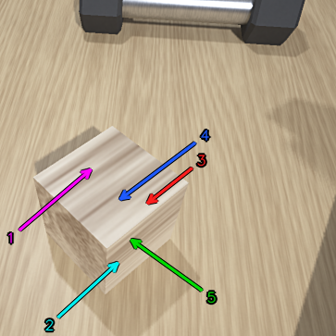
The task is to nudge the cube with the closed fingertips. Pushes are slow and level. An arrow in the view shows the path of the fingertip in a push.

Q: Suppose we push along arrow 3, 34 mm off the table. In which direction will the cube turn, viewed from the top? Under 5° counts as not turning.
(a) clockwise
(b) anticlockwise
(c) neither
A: a
